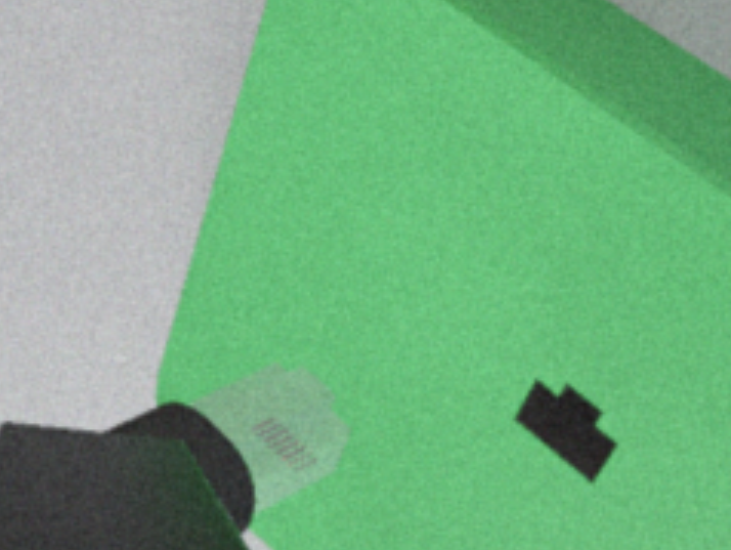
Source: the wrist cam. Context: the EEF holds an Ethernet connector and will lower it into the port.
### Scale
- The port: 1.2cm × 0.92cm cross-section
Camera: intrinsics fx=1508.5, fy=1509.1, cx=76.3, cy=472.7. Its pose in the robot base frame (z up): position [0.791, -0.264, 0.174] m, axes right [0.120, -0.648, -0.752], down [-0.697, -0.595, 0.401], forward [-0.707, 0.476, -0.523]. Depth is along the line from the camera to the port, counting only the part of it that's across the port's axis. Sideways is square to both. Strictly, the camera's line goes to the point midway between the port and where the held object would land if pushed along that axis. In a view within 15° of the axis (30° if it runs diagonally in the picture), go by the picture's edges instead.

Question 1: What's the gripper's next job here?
Tilt the Ethernet connector's tail end 2 degrees down in the image, pivoting on its tip. Move the Ethernet connector 16.4 mm down in the image and 2.8 mm towards the camera. Then slide it straight in.
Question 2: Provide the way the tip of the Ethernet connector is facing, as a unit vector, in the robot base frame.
[-0.01, -0.04, -1.00]
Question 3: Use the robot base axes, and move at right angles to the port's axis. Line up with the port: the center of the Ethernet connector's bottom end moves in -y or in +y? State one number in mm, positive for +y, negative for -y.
-15.8
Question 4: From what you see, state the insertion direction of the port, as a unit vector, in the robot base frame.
[0.00, 0.00, -1.00]
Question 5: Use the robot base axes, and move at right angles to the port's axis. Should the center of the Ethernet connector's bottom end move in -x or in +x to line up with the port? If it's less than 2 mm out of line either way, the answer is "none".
-x
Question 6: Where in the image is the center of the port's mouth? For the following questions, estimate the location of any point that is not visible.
(564, 431)
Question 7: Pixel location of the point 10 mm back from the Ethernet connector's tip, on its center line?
(240, 449)
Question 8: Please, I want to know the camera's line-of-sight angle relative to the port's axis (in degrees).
42 degrees
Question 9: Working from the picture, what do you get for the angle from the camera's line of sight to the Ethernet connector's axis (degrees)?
51 degrees
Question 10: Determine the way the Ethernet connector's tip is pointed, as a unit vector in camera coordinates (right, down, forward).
[0.78, -0.37, 0.51]
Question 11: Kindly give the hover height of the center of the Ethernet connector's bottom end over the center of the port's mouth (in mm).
28.9 mm
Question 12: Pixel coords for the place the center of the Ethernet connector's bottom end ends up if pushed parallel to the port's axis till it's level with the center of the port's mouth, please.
(471, 322)
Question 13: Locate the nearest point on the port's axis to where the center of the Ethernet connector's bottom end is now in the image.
(404, 537)
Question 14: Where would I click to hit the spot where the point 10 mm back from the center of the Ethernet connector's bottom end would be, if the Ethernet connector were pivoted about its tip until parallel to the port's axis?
(242, 452)
